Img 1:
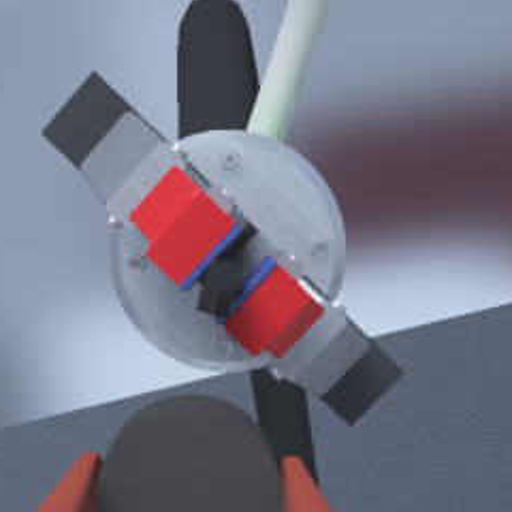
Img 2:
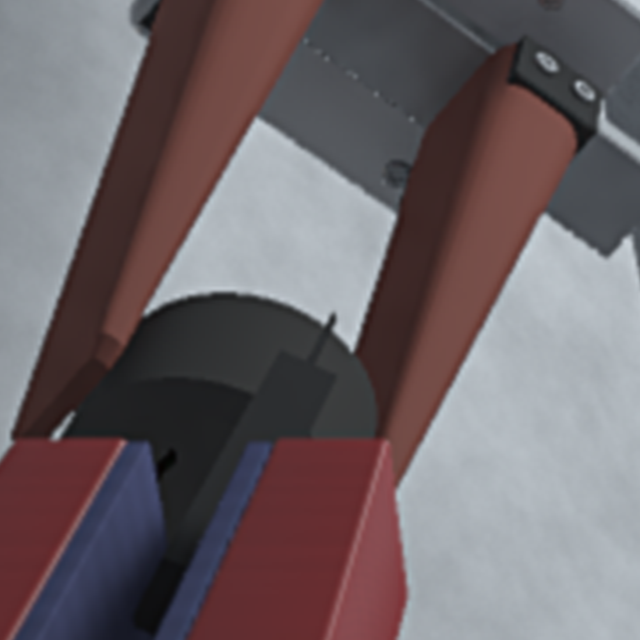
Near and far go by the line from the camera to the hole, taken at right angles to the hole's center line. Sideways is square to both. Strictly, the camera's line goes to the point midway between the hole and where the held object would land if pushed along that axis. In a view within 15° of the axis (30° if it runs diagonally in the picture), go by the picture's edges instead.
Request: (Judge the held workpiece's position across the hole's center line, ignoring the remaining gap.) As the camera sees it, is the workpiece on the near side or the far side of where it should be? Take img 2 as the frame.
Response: the near side
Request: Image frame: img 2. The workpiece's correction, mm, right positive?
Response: -8.3 mm
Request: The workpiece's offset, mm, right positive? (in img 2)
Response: 8.3 mm
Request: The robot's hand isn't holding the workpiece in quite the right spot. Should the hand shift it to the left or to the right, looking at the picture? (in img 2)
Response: It should shift it to the left.
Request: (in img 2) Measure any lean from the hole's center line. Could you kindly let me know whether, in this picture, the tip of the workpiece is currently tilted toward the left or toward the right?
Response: The tip is tilted toward the right.
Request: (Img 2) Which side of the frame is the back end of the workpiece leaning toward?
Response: Left
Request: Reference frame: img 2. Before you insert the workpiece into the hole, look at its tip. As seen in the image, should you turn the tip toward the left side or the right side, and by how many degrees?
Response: The left side, 2 degrees
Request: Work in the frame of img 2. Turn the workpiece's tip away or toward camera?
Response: toward
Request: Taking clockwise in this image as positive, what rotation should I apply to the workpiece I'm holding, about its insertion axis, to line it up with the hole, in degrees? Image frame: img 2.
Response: +14°
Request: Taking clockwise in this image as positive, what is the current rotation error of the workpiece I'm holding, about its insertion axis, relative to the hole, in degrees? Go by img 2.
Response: -14°
